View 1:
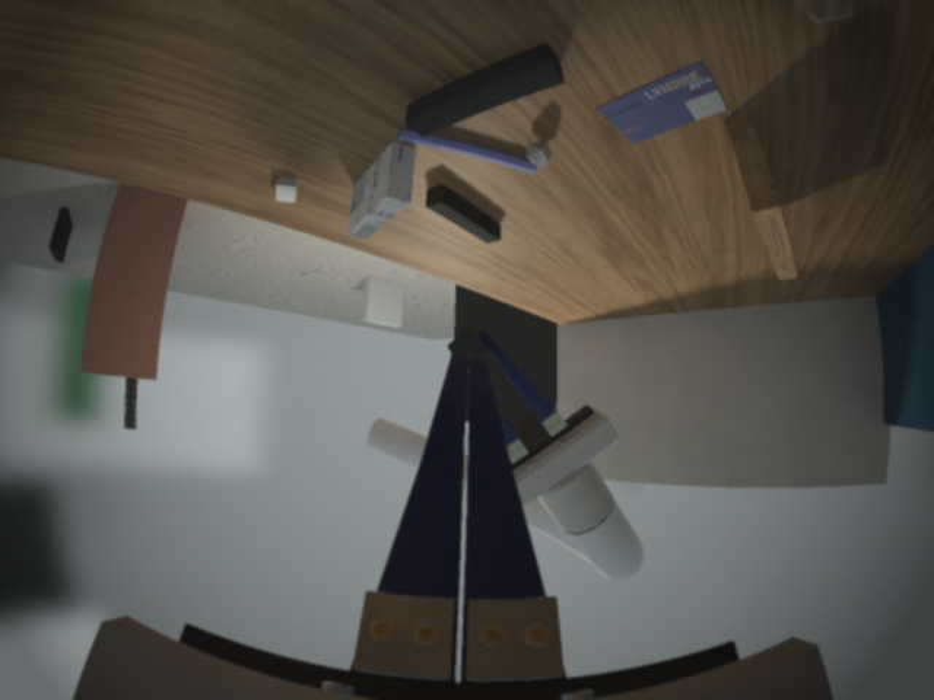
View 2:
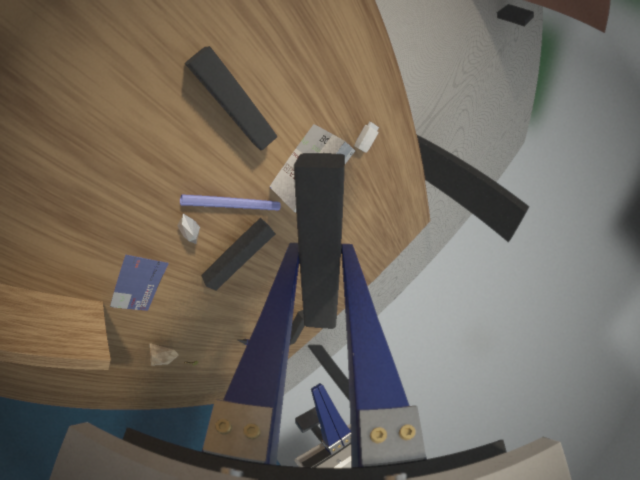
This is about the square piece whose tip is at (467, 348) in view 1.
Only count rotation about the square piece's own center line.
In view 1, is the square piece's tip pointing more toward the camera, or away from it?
toward
